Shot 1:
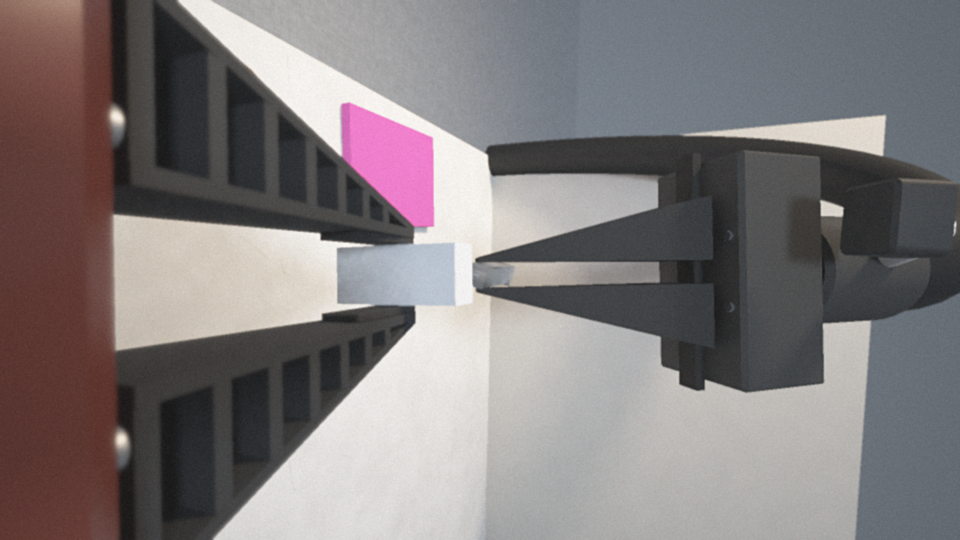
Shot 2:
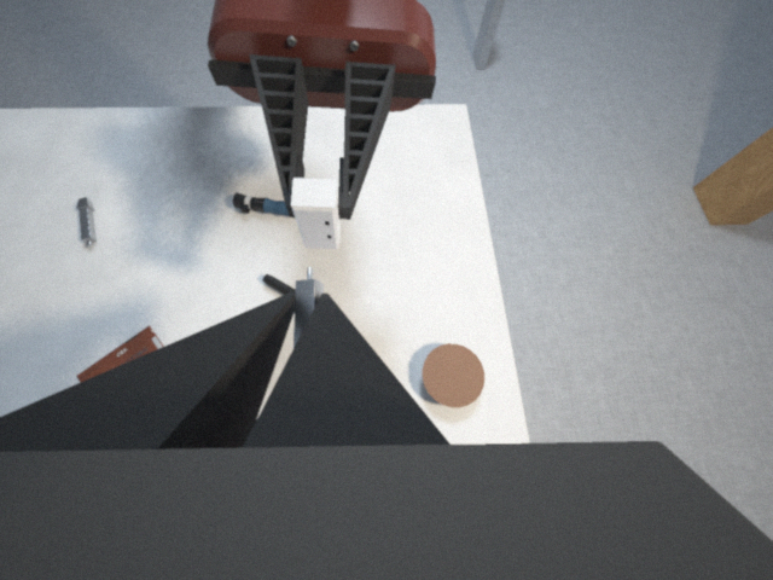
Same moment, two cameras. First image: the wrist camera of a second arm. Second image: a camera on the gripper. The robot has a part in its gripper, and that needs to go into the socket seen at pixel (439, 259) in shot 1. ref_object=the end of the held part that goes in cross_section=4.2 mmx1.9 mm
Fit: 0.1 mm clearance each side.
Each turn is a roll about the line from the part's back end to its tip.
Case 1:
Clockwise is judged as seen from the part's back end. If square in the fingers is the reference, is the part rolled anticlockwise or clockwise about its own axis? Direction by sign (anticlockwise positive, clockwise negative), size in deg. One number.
18

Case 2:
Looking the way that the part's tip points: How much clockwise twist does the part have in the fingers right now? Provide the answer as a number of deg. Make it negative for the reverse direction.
-18

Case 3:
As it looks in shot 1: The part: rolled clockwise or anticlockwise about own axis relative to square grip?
Clockwise

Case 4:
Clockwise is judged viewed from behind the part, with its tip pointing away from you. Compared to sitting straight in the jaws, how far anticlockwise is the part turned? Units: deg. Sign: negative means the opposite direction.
18
